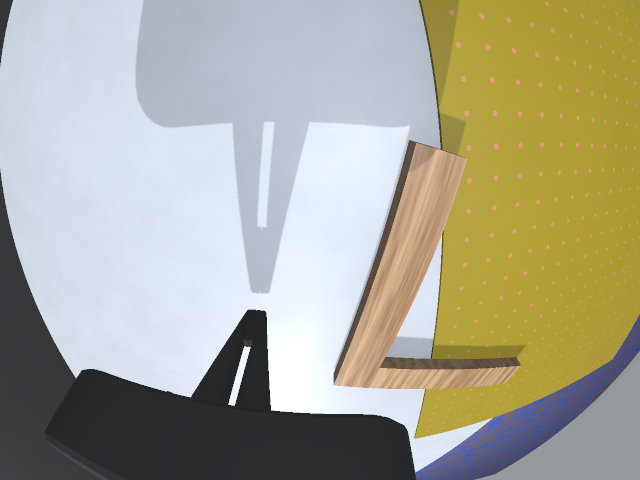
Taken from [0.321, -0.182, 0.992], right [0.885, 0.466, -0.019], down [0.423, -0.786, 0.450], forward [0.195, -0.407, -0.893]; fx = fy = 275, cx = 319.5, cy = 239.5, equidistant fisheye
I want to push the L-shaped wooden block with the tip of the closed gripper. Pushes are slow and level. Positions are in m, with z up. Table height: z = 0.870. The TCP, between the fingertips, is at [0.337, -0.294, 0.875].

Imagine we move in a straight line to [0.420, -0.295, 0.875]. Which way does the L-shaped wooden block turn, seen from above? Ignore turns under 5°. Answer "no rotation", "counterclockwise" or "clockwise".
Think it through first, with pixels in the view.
The push goes from [257, 312] to [375, 356].
In the view, it goes mostly right.
The center of mass is at [424, 340].
The push's line passes below the center of mass.
Pushing right, below the center of mass, turns it counterclockwise.
Answer: counterclockwise
